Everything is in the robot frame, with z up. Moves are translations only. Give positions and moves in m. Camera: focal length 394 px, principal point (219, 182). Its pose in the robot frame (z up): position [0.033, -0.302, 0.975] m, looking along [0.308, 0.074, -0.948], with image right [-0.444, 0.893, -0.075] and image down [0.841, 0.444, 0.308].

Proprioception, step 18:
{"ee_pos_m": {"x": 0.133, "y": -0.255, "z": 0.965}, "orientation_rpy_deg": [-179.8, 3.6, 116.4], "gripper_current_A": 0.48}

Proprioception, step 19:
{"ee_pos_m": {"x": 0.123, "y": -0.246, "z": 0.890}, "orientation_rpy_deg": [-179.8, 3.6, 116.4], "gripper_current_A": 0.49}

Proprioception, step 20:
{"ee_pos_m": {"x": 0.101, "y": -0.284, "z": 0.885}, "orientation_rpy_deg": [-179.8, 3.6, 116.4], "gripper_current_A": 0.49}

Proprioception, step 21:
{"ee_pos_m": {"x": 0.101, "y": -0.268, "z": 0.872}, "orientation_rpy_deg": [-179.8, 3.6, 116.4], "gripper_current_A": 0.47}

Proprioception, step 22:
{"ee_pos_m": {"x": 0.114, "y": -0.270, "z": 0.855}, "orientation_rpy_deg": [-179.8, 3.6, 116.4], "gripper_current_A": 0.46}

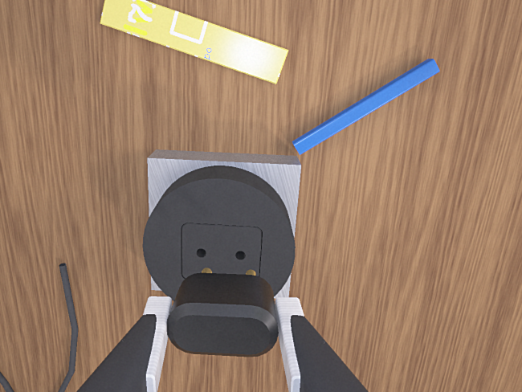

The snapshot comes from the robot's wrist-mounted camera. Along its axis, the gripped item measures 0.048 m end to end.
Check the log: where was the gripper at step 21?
{"x": 0.101, "y": -0.268, "z": 0.872}

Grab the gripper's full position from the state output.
{"x": 0.114, "y": -0.270, "z": 0.855}

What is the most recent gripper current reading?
0.46 A

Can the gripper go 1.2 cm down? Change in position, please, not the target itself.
{"x": 0.000, "y": 0.000, "z": -0.012}
